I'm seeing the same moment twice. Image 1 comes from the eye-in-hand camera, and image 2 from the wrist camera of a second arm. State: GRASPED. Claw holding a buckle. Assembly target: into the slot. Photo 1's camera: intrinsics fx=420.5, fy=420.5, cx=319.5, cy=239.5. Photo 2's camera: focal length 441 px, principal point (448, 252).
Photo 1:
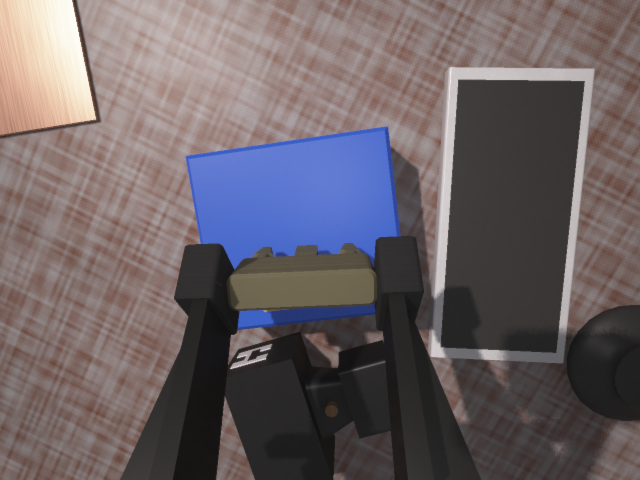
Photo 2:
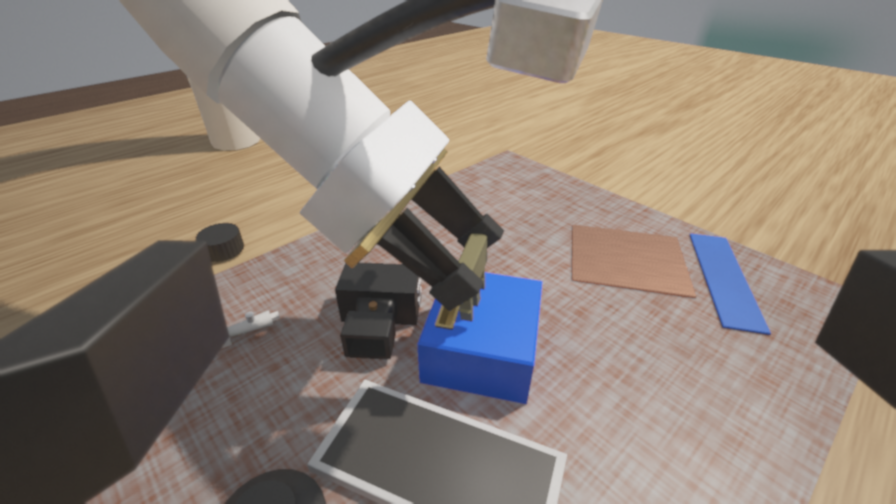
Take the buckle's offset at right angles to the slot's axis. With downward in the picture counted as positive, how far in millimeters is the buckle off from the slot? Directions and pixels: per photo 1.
-15.0 mm
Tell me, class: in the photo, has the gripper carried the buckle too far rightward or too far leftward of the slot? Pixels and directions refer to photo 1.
It has carried it too far leftward.
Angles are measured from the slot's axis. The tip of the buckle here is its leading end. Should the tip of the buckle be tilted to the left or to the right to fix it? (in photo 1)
The tip should be tilted to the right.
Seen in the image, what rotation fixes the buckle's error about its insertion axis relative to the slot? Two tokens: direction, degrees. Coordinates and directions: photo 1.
anticlockwise 5
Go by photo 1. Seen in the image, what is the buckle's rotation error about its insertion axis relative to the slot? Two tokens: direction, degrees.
clockwise 5
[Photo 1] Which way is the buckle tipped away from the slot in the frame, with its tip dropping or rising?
rising
